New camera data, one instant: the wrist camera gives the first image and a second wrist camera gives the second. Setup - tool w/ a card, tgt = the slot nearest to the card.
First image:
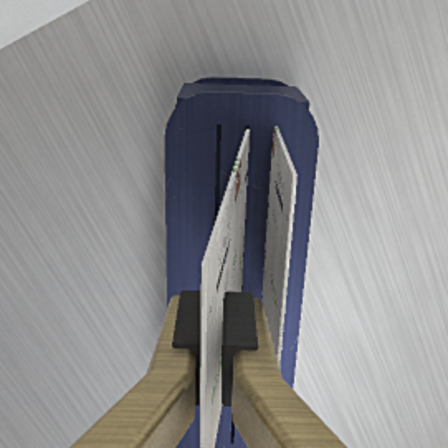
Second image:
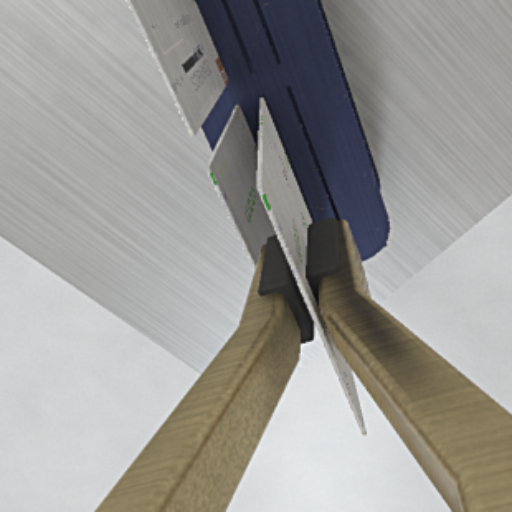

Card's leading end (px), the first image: (243, 220)
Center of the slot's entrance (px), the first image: (243, 217)
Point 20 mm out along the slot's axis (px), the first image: (245, 241)
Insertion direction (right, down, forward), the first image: [0.00, -0.47, 0.88]
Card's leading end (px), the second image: (294, 181)
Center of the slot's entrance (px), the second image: (295, 178)
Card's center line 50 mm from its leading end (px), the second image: (304, 244)
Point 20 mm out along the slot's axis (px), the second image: (292, 204)
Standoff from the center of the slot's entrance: 2.7 mm
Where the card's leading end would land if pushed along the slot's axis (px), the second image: (295, 177)
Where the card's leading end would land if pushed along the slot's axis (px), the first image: (243, 217)
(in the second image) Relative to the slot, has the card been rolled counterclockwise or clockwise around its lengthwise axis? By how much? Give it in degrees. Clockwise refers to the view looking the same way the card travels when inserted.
0°
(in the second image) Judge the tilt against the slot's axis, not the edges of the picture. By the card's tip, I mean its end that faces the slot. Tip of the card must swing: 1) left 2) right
2
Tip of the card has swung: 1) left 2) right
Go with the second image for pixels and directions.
1
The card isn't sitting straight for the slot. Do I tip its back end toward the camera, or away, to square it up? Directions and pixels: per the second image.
Away
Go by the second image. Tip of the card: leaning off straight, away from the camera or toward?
Away
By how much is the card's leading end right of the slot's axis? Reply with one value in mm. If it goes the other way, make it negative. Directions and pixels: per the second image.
-0.1
